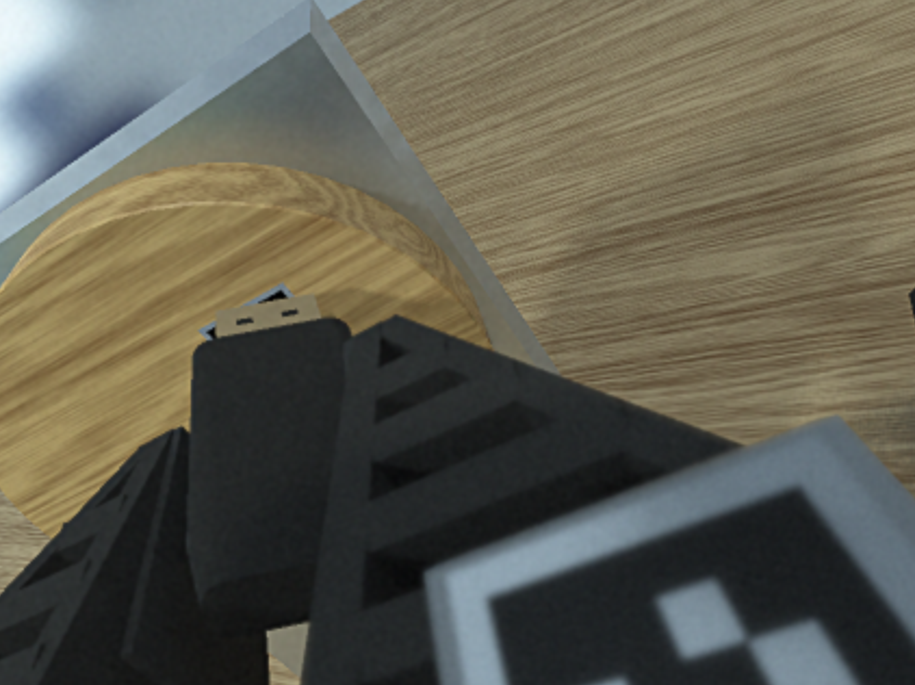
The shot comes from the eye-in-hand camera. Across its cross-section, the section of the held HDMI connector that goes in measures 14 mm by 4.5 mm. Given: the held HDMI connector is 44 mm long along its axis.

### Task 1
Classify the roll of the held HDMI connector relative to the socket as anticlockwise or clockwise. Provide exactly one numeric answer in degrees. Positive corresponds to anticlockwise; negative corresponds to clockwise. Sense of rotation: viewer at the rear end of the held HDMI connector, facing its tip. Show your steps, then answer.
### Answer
Across its tip, its midline runs from (218, 323) to (315, 306)
Matched to the socket, that would run from (227, 341) to (307, 287)
So it's rolled about 27° clockwise
=> -27

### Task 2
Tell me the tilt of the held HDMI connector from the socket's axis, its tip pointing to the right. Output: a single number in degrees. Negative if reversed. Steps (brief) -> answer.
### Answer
Tip at (267, 314)
30 mm back along its center line: (292, 468)
If it were straight, that would be at (249, 493)
The difference has a component of 39.5 px to the right
At about 9.75 px/mm, that's 39.5 / 9.75 = 4.1 mm
Its rear end leans asin(4.1 / 30) = 8° that way, so its tip points to the left
=> -8

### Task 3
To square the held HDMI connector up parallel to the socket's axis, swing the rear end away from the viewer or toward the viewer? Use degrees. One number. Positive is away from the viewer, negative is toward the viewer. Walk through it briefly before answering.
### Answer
If it were straight, the held HDMI connector would be seen about 38° from end-on
It's seen about 31° from end-on
Its rear end leans 38 - 31 = 7° toward the viewer, so its tip points away from the viewer
=> 7

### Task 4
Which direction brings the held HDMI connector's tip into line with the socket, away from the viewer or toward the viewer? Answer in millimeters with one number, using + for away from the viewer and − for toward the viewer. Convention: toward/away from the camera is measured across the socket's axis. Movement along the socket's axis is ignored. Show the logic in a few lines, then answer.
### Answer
Tip at (267, 314), socket at (252, 321)
Gap along the axis ≈ 5.4 mm
Pushed straight in, it lands at (269, 292)
Its miss has a component of 30.5 px toward the viewer
Scale that way ≈ 5.34 px/mm
Offset = 30.5 / 5.34 = 5.7 mm
=> 5.7

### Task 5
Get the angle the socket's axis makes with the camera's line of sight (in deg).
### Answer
38 degrees
